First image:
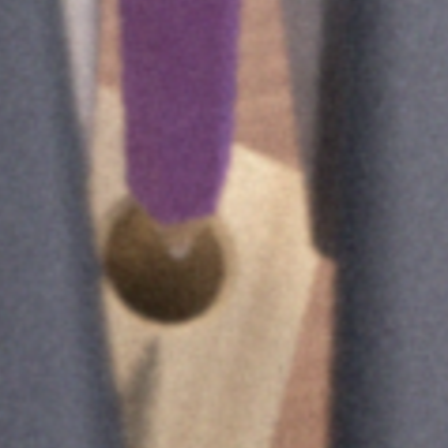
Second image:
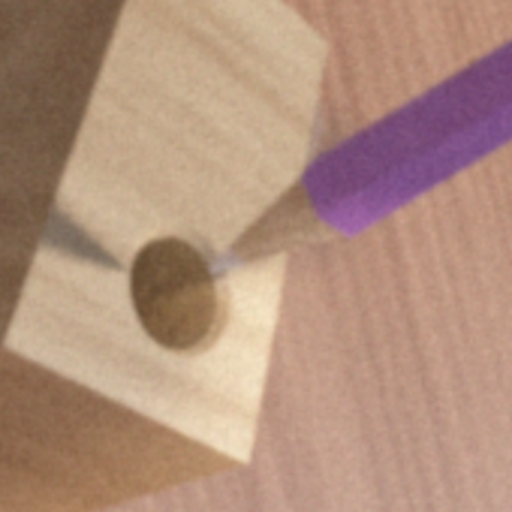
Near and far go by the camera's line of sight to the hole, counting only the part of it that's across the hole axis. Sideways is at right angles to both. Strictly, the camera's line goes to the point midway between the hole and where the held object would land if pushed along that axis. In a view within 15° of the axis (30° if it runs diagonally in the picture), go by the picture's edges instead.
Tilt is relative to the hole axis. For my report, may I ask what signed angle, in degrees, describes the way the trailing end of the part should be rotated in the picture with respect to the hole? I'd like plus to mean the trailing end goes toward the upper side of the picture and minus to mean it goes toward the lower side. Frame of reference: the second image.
-12°
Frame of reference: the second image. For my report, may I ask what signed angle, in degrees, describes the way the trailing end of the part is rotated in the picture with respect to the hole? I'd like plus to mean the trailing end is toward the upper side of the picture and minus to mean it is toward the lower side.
+12°
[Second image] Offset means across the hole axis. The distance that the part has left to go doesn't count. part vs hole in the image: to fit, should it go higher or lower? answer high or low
low
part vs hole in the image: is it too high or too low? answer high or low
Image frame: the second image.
high
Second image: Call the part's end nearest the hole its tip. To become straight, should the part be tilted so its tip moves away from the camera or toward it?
It should be tilted so its tip moves away from the camera.
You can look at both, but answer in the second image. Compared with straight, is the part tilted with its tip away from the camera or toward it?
It's tilted with its tip toward the camera.
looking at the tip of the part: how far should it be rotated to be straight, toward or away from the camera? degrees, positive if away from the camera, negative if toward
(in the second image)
+5°
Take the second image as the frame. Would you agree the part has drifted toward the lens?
Yes
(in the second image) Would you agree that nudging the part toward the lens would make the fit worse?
Yes
